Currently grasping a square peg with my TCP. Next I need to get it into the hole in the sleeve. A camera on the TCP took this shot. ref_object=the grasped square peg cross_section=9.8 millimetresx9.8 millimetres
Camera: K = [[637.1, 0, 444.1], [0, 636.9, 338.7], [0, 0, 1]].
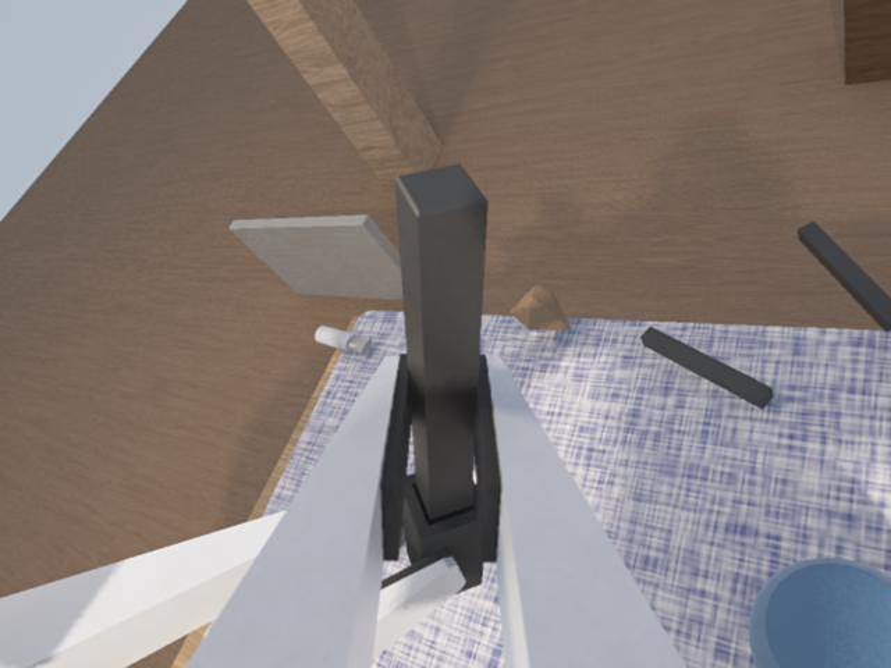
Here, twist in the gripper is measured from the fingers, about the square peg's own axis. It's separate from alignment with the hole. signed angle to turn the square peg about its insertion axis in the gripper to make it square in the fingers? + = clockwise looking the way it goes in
+21°
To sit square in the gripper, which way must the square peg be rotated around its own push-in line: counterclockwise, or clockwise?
It must be rotated clockwise, by 21 degrees.
